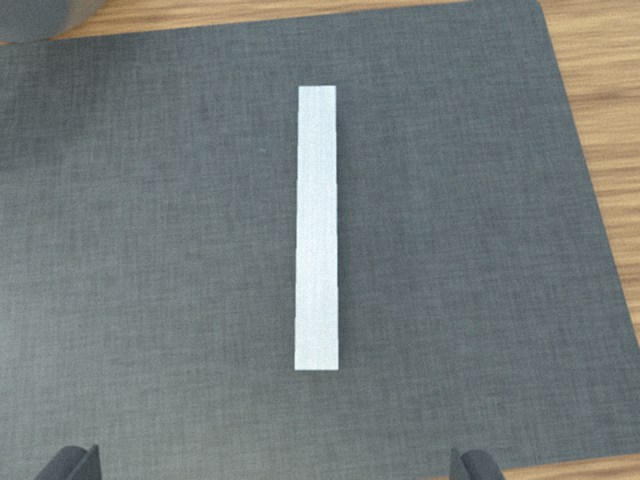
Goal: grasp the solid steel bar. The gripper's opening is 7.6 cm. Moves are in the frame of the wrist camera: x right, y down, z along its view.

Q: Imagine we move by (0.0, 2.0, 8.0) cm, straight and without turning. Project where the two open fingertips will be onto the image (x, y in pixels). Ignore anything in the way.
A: (204, 414) and (389, 415)

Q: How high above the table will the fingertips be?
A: 1.2 cm

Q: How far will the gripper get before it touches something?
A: All the way
